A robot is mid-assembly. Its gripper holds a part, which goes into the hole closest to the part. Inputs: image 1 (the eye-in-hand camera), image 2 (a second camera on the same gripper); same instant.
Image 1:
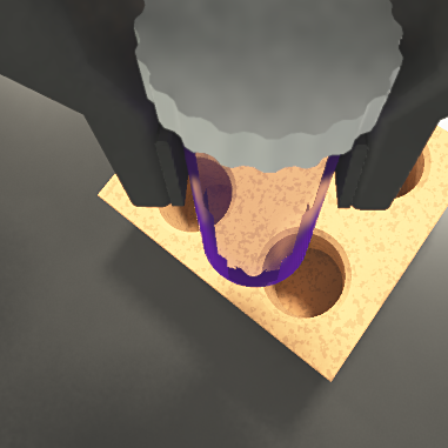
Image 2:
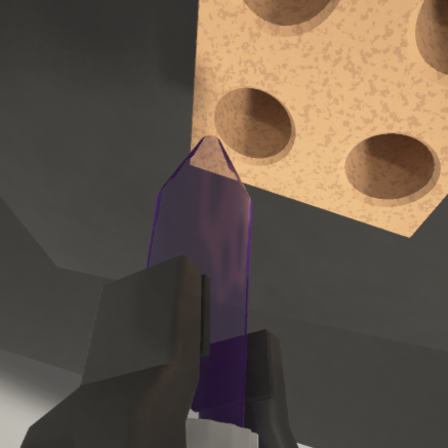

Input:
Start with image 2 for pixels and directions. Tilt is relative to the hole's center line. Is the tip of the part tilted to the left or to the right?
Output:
The tip is tilted to the left.

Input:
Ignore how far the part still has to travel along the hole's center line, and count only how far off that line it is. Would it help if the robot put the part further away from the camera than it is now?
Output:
Yes

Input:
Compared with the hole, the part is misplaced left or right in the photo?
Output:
Left

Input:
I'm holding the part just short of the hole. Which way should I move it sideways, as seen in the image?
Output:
Right.
